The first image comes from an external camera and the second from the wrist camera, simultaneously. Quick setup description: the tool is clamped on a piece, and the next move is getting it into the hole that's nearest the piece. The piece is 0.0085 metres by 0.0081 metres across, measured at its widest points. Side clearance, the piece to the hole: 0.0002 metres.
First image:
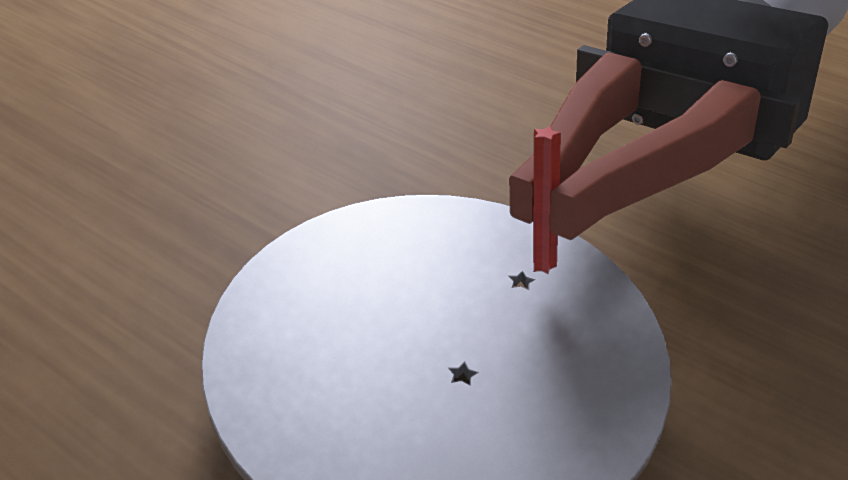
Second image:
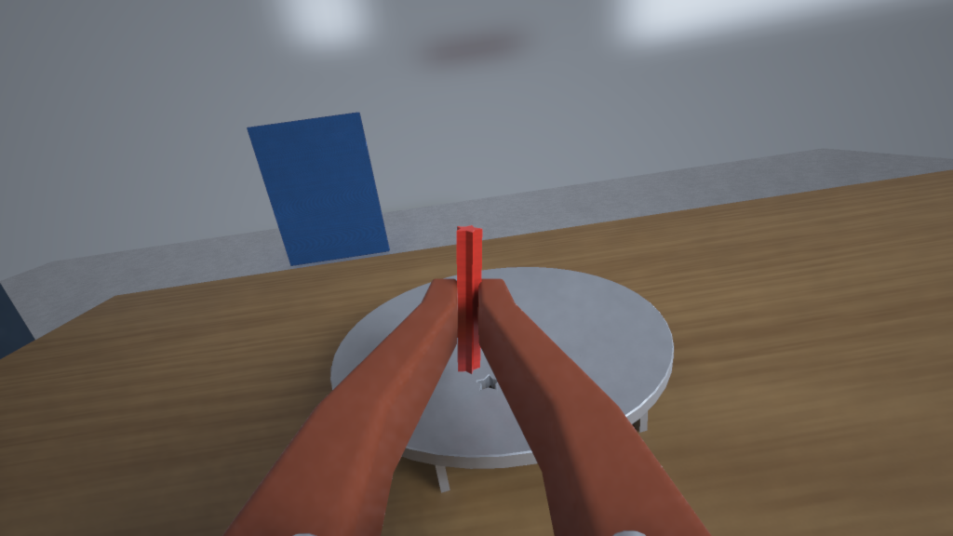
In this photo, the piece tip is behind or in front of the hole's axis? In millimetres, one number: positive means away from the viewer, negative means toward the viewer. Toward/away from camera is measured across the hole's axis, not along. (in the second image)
-1.7
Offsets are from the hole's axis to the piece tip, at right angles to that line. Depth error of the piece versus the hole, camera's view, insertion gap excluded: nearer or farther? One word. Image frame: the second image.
nearer
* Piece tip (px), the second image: [467, 367]
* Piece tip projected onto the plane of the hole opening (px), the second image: [471, 388]
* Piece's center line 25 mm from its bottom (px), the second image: [468, 305]
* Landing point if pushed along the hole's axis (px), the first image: [540, 286]
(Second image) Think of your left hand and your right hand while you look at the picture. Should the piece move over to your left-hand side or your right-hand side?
It should move over to the right-hand side.
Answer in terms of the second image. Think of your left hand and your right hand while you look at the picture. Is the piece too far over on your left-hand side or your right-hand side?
It's too far over on the left-hand side.
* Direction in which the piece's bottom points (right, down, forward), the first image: [0.07, 0.79, 0.60]
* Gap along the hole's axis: 9.0 mm
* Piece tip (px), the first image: [543, 267]
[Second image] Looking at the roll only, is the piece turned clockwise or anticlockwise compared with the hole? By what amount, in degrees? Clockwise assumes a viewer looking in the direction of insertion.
13 deg clockwise
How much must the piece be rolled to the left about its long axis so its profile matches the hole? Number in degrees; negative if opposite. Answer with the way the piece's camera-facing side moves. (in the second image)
-13
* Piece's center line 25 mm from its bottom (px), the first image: [544, 206]
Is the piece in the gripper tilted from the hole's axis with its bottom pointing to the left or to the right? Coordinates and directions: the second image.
Left
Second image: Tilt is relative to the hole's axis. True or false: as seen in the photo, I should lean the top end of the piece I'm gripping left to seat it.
True
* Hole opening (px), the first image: [521, 280]
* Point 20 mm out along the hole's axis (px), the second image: [481, 336]
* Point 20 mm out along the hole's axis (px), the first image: [528, 237]
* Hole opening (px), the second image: [488, 382]
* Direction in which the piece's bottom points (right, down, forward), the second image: [-0.01, 0.93, 0.37]
